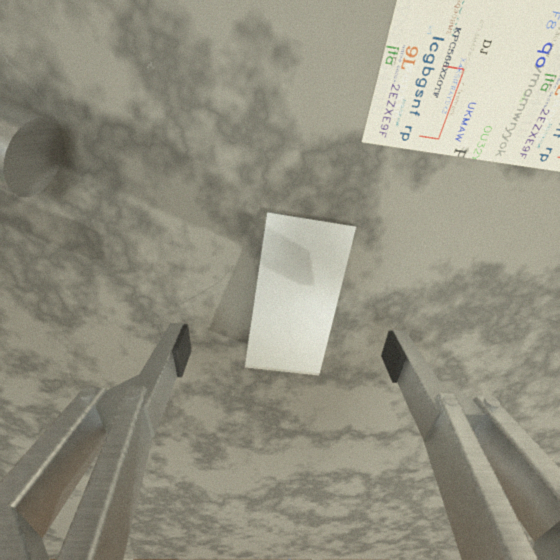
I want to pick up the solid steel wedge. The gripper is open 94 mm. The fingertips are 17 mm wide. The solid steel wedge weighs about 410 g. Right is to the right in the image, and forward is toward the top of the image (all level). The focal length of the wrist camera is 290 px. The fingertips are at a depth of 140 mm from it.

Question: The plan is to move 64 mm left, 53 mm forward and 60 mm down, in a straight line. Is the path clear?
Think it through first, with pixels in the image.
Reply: Path of the gripper's tip: (288, 340) to (172, 198)
Height above the table: 42 mm to -17 mm
After 59 mm, a finger hits the solid steel wedge at (304, 269).
Answer: No.

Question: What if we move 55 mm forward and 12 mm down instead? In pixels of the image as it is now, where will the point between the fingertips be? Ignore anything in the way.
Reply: (289, 221)

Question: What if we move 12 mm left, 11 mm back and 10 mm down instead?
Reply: (264, 343)

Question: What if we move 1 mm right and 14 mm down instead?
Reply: (289, 321)

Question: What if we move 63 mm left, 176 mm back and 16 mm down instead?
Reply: (209, 487)
